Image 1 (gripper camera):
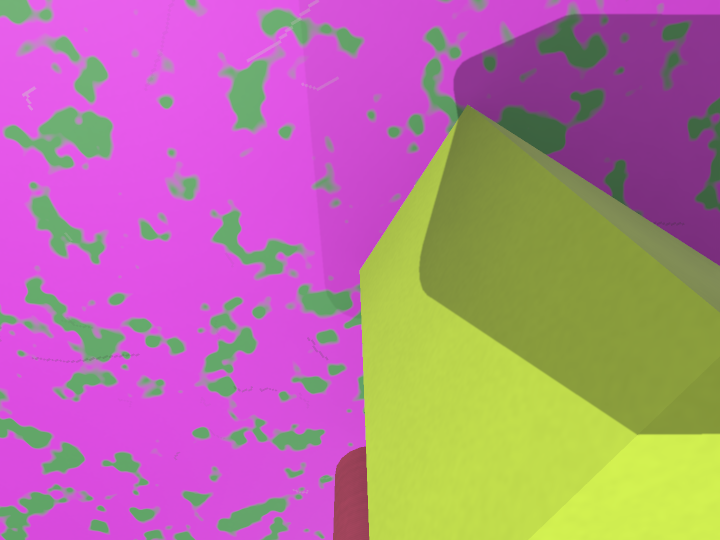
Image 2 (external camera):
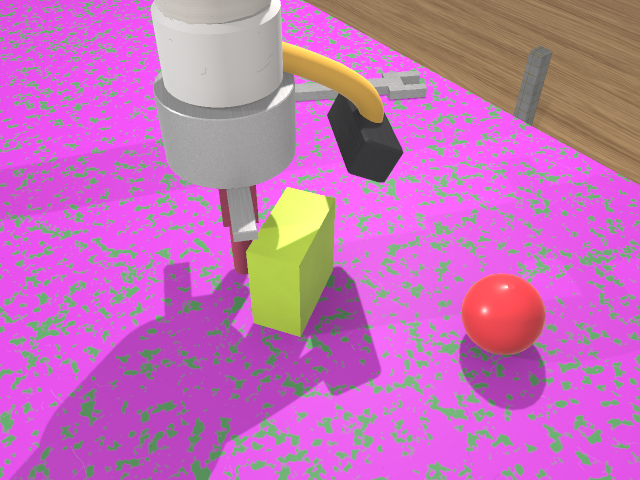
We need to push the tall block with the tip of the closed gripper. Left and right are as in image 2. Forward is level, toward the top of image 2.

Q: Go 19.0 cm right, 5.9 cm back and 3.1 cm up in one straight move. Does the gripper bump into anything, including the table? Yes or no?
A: Yes
